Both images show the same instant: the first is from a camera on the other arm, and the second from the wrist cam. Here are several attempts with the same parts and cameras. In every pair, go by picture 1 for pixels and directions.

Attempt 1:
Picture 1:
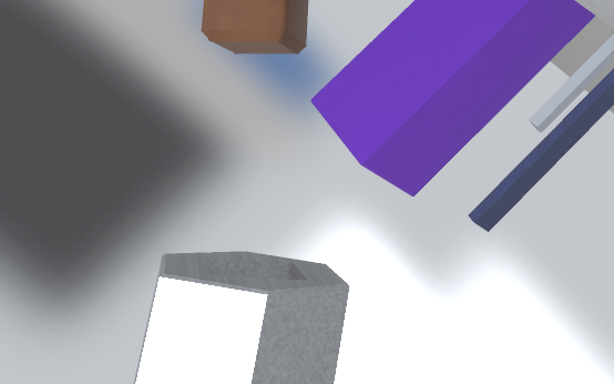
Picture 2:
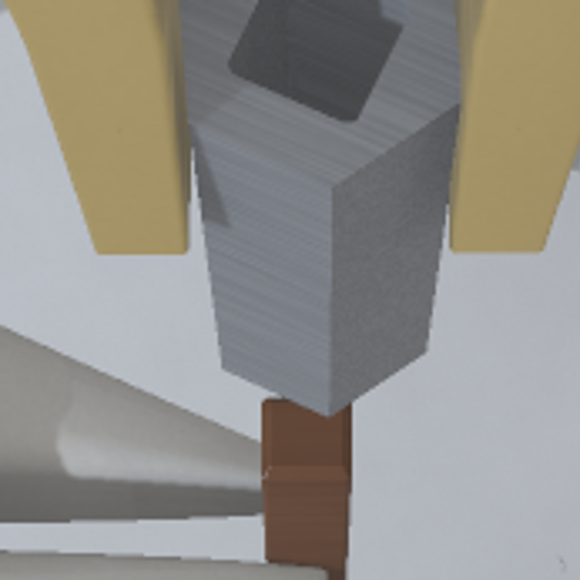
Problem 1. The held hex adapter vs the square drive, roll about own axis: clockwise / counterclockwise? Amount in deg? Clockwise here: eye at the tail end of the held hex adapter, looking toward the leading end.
25° clockwise
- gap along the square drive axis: 24.6 mm

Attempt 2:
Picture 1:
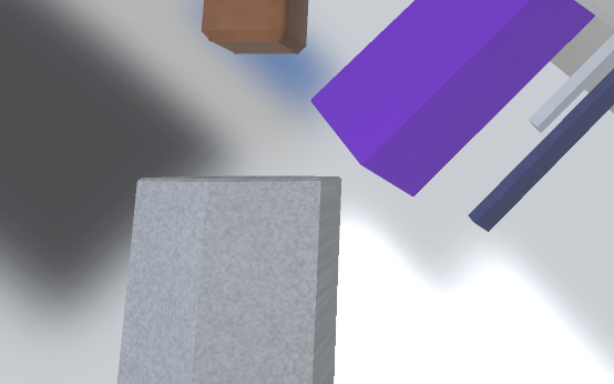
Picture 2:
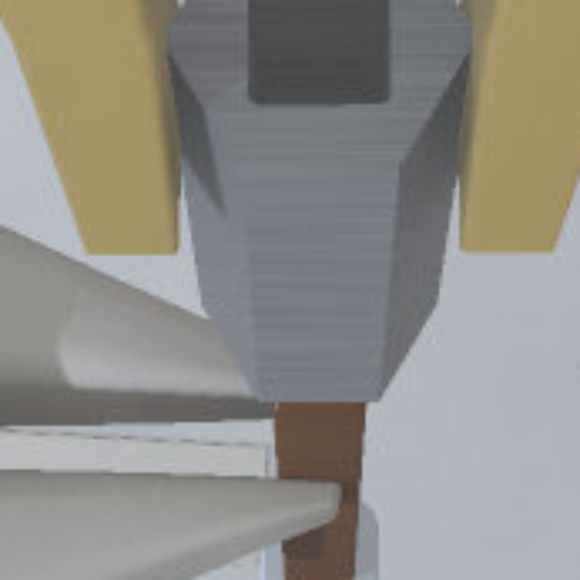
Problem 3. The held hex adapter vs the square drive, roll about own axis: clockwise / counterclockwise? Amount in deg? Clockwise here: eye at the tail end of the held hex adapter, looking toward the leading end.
0°
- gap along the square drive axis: 14.7 mm

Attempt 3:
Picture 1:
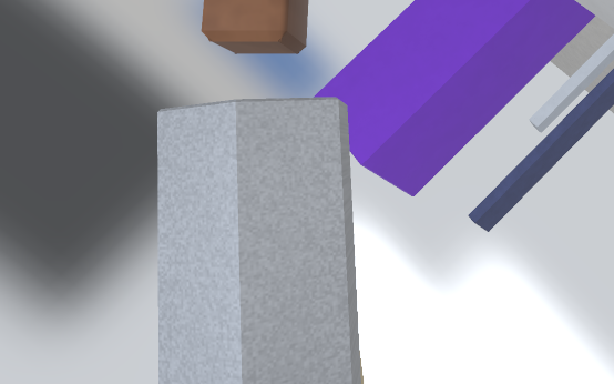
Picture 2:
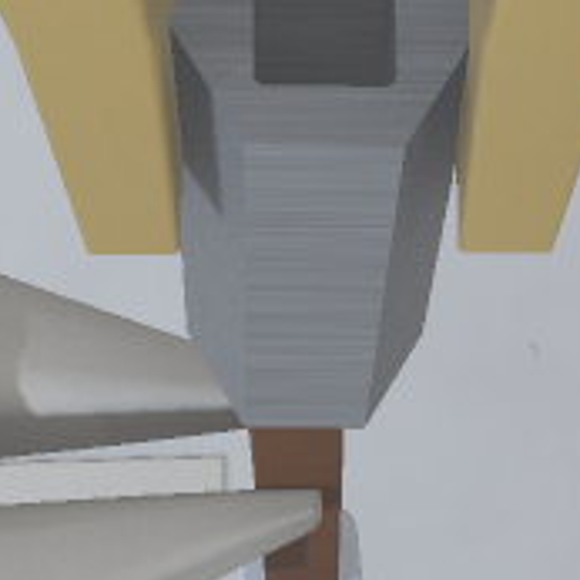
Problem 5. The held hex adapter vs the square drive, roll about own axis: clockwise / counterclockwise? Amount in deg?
5° clockwise
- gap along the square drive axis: 6.6 mm
